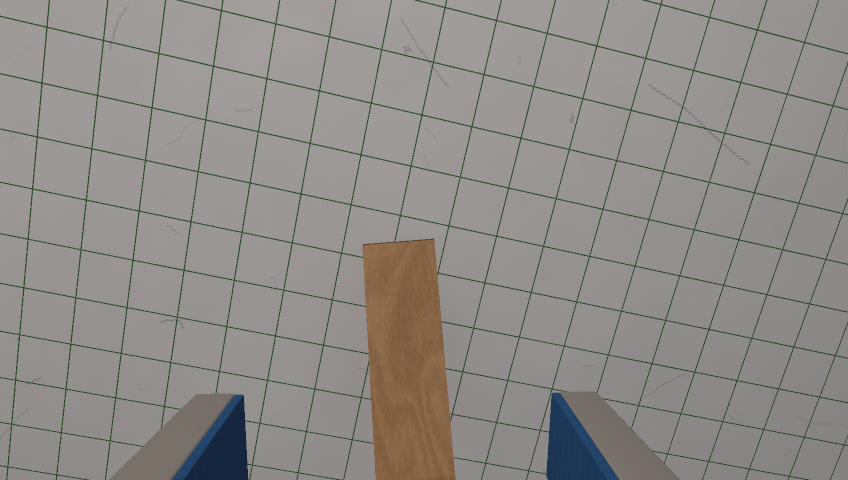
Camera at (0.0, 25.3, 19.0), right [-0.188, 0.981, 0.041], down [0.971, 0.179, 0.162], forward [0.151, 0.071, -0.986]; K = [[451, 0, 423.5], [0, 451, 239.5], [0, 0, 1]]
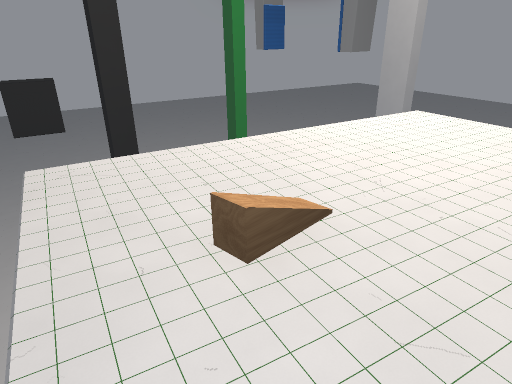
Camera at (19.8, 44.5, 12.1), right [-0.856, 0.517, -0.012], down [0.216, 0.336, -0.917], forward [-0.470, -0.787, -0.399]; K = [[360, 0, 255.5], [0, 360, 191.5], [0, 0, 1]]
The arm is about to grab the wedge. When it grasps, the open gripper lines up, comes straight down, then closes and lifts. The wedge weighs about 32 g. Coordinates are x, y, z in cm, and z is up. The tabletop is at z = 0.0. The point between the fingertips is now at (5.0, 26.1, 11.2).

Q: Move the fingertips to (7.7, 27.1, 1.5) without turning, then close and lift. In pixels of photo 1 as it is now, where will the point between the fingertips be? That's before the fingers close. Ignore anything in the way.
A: (415, 359)

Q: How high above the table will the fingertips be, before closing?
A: 1.5 cm

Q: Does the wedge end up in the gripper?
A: Yes

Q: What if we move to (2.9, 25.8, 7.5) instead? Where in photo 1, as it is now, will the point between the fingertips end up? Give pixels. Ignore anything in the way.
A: (404, 276)

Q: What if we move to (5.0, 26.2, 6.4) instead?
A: (404, 339)
